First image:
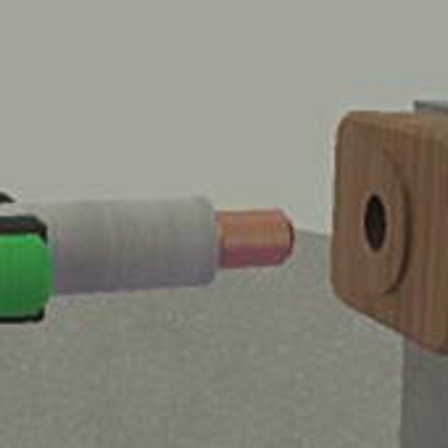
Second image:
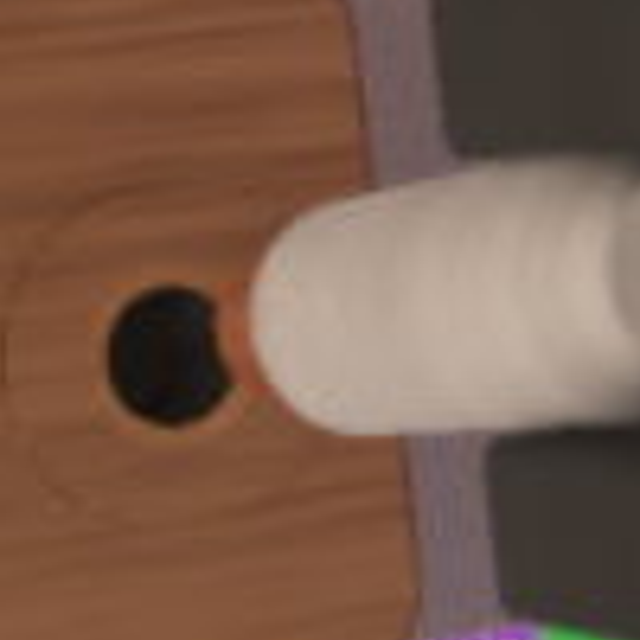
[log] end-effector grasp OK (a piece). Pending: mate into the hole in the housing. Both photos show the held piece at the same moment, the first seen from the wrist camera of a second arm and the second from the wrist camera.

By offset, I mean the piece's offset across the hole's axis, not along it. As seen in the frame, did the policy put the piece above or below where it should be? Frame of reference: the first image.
Below
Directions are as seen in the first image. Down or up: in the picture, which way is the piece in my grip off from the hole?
down
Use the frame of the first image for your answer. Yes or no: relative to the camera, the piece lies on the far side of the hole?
No
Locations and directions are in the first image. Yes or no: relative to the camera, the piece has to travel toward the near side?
No
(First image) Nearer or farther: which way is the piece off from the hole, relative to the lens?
Nearer
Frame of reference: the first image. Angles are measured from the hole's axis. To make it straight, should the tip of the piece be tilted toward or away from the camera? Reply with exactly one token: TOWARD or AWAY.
TOWARD
